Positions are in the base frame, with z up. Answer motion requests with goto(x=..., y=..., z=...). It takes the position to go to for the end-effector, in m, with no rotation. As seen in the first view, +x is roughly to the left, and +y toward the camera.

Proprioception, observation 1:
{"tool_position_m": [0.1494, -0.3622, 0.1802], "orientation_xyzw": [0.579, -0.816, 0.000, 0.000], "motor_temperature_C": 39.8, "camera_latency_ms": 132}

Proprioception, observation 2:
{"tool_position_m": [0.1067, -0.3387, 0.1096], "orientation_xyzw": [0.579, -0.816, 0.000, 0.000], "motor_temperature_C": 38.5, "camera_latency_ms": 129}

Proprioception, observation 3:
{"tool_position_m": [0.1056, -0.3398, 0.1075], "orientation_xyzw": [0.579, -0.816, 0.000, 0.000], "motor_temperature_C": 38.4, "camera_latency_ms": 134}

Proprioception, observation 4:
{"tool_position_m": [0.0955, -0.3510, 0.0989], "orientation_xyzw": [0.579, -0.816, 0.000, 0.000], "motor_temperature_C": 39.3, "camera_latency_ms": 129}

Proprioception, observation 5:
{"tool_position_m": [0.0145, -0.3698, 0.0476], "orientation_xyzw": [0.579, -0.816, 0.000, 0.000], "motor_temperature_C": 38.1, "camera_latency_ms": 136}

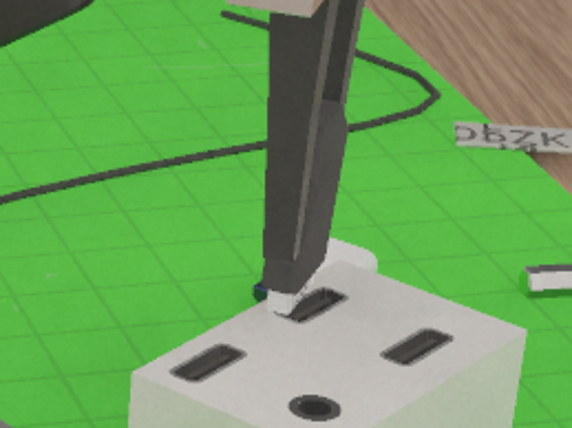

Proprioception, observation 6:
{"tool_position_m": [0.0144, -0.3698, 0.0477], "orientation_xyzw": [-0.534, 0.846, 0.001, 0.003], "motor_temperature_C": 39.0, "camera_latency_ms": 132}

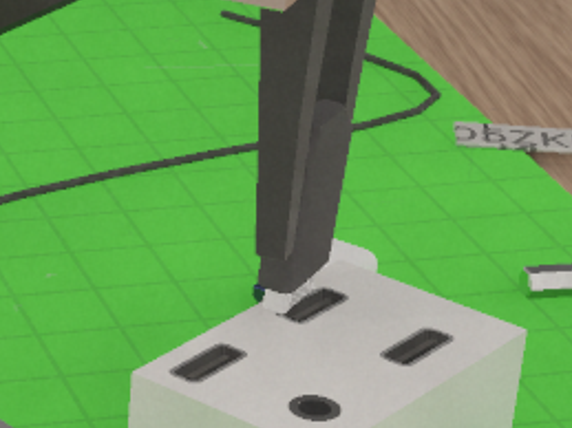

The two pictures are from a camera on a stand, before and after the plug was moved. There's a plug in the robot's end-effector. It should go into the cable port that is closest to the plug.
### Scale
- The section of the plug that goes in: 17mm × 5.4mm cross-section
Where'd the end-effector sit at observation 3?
[0.1056, -0.3398, 0.1075]
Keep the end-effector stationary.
goto(x=0.0144, y=-0.3698, z=0.0477)
